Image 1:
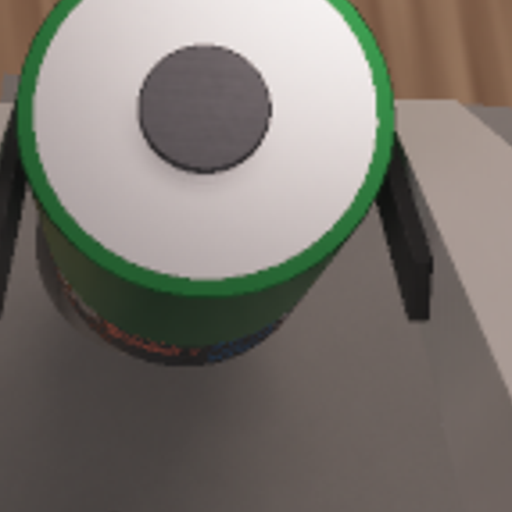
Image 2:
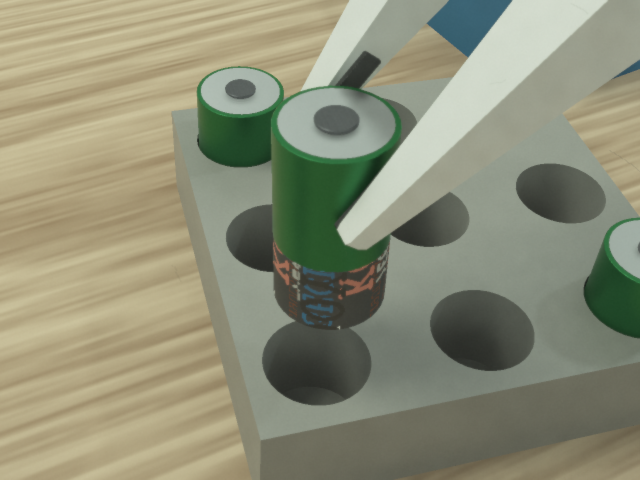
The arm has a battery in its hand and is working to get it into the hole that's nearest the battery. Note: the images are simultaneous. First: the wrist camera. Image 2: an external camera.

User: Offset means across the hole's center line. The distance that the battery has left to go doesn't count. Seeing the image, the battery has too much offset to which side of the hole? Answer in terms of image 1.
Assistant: The right
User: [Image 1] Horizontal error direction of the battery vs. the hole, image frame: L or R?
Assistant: R
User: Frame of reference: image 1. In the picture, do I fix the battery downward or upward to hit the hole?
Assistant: Fix it upward in the picture.
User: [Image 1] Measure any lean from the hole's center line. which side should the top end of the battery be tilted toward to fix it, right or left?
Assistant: left
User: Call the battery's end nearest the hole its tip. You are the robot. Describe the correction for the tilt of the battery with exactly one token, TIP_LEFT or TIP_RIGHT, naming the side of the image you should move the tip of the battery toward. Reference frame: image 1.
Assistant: TIP_RIGHT
